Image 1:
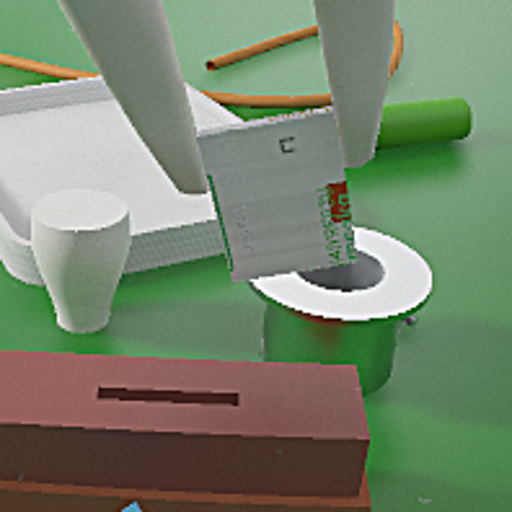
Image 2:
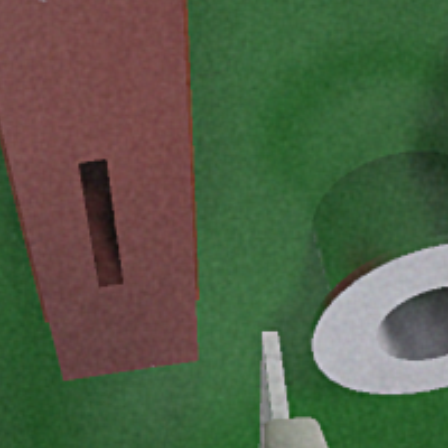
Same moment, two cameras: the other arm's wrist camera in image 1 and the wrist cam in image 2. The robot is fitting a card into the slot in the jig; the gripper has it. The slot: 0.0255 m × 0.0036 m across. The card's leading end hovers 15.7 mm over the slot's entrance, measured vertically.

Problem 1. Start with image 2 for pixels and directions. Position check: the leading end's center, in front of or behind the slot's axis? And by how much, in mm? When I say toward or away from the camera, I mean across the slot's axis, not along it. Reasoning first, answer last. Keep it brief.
Image 2: leading end at [267, 393], slot at [102, 227]
Image 1: leading end at [295, 269], slot at [168, 396]
Let g be the gap along the axis, d the offset away from image 2's camera, and s the offset to the right in image 2
s ≈ 18.1 mm
In image 2 it looks 26.7 mm out along the axis: 0.75 g + 0.66 d - 0.06 s = 26.7
In image 1 it looks 23.2 mm across the axis (right is positive): 1.0 d - 0.06 s = 23.2
Solving: g = 15.7 mm, d = 24.3 mm
Answer: 24.3 mm behind
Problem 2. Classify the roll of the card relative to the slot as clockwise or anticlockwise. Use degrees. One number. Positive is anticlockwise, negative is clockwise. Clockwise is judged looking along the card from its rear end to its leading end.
-1
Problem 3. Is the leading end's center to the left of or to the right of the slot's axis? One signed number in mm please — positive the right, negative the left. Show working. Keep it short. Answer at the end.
Leading end at [267, 393], slot at [102, 227]
Gap along the axis ≈ 15.7 mm
Pushed straight in, it lands at [248, 307]
Its miss has a component of 127.7 px to the right
Scale that way ≈ 7.05 px/mm
Offset = 127.7 / 7.05 = 18.1 mm
Answer: 18.1
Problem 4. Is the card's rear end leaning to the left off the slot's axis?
Yes
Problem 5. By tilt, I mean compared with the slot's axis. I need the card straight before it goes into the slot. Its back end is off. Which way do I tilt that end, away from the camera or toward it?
Away from the camera.
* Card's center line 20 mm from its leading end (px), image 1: [277, 179]
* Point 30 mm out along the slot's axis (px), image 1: [172, 248]
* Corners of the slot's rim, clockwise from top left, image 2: [77, 163], [106, 158], [123, 283], [98, 287]
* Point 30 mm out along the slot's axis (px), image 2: [129, 418]
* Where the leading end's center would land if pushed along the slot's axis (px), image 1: [287, 339]
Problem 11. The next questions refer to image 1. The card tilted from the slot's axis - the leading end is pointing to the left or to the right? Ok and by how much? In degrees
14 degrees right
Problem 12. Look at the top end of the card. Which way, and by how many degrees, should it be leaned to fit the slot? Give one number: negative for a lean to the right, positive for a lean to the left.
-14°
